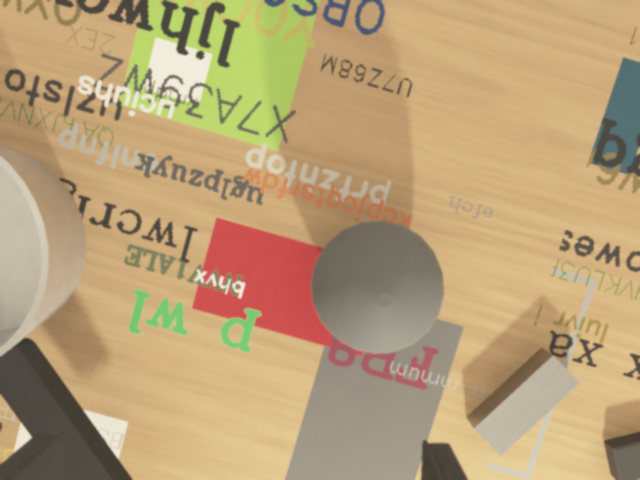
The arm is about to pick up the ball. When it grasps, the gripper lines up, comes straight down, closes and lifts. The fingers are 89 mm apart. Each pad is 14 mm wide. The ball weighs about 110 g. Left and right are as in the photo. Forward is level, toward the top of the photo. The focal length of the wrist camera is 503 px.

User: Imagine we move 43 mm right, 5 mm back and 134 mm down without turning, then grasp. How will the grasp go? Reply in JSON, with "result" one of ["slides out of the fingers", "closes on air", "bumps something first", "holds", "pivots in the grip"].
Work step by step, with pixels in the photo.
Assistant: Open fingertips: (279, 332) and (451, 336)
Their height above the table: 51 mm
Way in: clear.
The fingers overlap it by 16 mm from their tips.
They meet a corner or a slope.
That's too steep for friction to hold.
Answer: {"result": "slides out of the fingers"}
